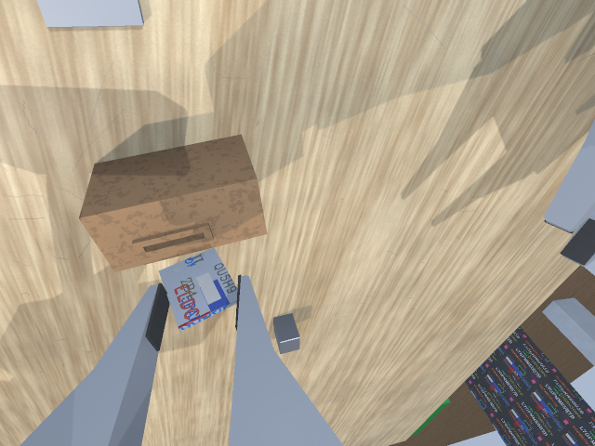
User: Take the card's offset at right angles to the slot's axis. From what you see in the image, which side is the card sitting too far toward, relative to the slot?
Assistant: The right

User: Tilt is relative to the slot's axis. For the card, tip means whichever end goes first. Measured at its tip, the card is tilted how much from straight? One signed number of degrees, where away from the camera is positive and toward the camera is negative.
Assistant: +5.8°

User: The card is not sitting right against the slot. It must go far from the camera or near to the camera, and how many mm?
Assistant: Near to the camera, by 3.7 mm.

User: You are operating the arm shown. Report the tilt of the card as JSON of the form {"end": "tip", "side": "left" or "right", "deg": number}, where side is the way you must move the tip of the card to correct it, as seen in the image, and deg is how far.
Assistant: {"end": "tip", "side": "right", "deg": 12.7}

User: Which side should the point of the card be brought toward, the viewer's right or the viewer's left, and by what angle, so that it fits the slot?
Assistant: The viewer's right, 12.7°

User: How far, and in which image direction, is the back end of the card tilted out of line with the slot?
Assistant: 12.7° to the right
